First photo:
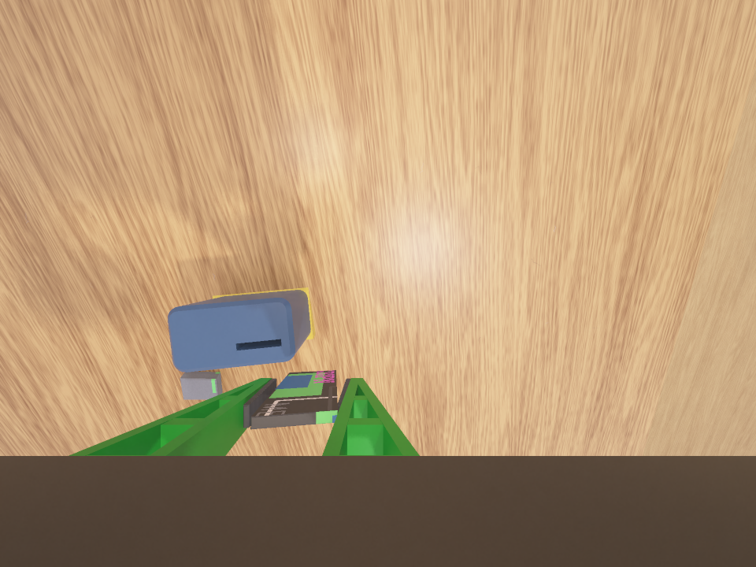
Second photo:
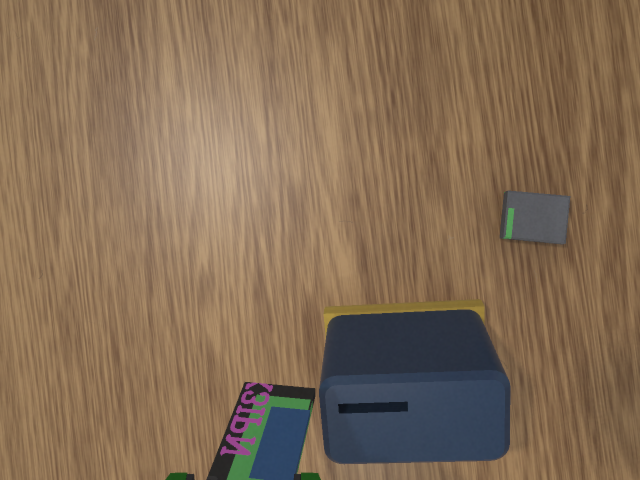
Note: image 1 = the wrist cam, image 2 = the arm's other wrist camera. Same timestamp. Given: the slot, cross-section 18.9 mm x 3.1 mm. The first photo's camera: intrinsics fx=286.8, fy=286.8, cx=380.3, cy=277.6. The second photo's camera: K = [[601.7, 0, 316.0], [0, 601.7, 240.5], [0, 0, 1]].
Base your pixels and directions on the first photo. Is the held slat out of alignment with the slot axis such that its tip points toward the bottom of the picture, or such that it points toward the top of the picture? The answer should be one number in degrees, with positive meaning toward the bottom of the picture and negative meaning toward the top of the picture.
+11
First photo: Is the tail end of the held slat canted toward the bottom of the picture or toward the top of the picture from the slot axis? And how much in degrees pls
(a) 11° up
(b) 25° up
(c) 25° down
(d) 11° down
a
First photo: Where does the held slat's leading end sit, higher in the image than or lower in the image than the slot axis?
Lower
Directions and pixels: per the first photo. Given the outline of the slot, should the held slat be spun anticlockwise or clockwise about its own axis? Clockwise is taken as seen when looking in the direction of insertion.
Anticlockwise
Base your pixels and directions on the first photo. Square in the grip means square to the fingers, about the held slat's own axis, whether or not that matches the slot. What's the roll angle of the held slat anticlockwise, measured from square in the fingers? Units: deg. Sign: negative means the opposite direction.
+1
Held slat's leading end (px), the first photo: (313, 374)
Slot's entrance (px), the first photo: (258, 344)
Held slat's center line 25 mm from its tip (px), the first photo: (307, 388)
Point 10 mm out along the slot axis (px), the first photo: (250, 351)
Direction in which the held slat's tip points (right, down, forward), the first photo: [-0.16, 0.15, 0.98]
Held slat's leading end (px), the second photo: (280, 388)
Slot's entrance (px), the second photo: (373, 407)
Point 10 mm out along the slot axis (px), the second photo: (373, 429)
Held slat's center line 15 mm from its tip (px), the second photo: (266, 431)
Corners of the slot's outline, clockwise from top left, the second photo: (338, 403), (407, 401), (408, 411), (338, 413)
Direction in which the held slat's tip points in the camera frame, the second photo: [0.16, -0.47, 0.87]
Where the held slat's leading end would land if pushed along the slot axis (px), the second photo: (284, 371)
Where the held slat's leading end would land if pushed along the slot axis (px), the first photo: (316, 366)
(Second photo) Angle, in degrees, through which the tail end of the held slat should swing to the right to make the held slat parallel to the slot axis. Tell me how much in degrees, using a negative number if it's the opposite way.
+4
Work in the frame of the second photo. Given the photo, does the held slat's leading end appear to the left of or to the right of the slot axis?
Left
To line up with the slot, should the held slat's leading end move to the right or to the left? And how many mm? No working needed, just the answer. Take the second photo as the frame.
25.0 mm right
